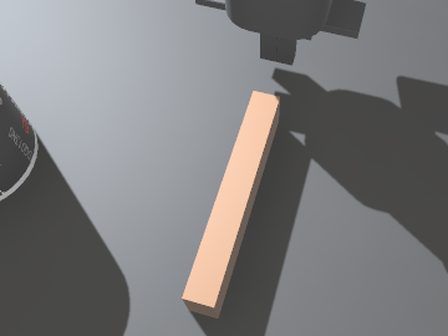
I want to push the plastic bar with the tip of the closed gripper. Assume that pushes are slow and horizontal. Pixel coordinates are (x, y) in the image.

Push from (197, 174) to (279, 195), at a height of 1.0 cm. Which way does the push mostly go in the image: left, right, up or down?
right

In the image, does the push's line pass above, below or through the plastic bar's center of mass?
Above it

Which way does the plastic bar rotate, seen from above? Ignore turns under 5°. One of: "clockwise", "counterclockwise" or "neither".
clockwise
